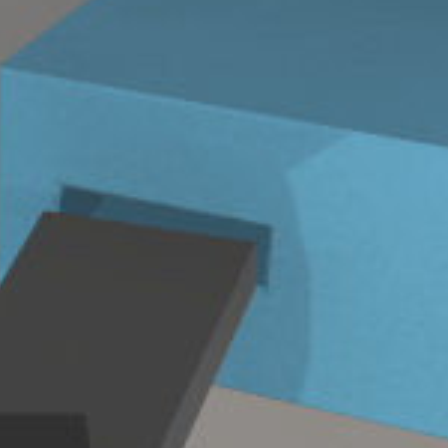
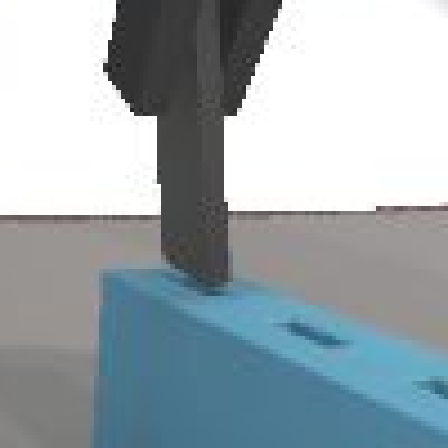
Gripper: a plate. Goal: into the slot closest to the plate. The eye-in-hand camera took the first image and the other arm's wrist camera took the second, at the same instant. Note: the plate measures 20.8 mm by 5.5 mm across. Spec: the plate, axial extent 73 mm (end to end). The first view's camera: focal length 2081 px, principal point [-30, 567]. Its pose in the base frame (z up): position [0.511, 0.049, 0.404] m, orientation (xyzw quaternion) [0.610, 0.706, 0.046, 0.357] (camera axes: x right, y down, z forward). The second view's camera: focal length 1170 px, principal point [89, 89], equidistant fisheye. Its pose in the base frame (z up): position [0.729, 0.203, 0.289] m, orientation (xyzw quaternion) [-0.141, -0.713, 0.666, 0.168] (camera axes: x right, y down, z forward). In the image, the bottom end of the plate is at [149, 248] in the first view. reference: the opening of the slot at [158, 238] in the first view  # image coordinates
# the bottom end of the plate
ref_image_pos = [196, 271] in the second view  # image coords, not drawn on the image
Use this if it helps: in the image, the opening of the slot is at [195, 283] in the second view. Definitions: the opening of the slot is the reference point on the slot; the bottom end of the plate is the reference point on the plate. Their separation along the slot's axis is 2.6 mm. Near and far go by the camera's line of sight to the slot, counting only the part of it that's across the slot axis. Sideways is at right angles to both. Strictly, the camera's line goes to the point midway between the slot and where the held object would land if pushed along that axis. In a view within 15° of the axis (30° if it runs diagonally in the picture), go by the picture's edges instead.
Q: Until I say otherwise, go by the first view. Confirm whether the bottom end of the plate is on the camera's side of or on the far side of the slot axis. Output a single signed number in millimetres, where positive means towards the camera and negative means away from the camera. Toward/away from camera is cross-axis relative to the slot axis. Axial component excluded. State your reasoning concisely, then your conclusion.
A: The first view: tip at [149, 248], slot at [158, 238]
The second view: tip at [196, 271], slot at [195, 283]
Let g be the gap along the axis, d the offset away from the first view's camera, and s the offset to the right in the first view
s ≈ 0.1 mm
In the first view it looks 1.4 mm out along the axis: 0.53 g + 0.85 d = 1.4
In the second view it looks 2.6 mm out along the axis: 0.98 g + 0.02 d - 0.21 s = 2.6
Solving: g = 2.7 mm, d = 0.0 mm
=> 0.0

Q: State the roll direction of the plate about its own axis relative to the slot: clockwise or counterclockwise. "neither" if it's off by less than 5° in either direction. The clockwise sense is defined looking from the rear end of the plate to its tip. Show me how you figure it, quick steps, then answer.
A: Across its tip, its midline runs from [45, 233] to [255, 265]
Matched to the slot, that would run from [45, 233] to [255, 265]
So it's rolled about 0°
=> neither

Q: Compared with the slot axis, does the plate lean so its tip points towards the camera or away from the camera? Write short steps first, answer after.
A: Tip at [149, 248]
20 mm back along its center line: [82, 377]
If it were straight, that would be at [61, 337]
The difference has a component of 16.6 px away from the camera
At about 9.22 px/mm, that's 16.6 / 9.22 = 1.8 mm
Its rear end leans asin(1.8 / 20) = 5° that way, so its tip points towards the camera
=> towards

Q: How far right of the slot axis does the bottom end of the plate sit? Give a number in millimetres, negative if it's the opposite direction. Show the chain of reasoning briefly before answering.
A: Tip at [149, 248], slot at [158, 238]
Gap along the axis ≈ 2.6 mm
Pushed straight in, it lands at [159, 238]
Its miss has a component of 0.8 px right
Scale that way ≈ 10.45 px/mm
Offset = 0.8 / 10.45 = 0.1 mm
=> 0.1

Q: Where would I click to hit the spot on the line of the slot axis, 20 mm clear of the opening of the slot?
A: [72, 324]

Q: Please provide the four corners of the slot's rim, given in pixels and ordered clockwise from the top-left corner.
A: [58, 188], [266, 230], [261, 289], [56, 245]

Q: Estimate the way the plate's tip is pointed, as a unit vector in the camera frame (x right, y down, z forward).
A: [0.35, -0.67, 0.65]

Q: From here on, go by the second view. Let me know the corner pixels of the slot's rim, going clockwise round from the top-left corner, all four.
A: [160, 274], [183, 272], [231, 293], [207, 294]

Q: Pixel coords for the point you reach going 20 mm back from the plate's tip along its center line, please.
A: [191, 187]

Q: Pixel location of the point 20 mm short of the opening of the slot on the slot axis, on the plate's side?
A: [200, 195]

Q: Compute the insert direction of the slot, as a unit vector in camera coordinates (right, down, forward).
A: [-0.05, 1.00, 0.06]

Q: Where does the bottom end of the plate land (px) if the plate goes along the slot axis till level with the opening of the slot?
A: [195, 283]

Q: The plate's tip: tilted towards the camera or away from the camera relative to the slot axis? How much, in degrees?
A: 10° away
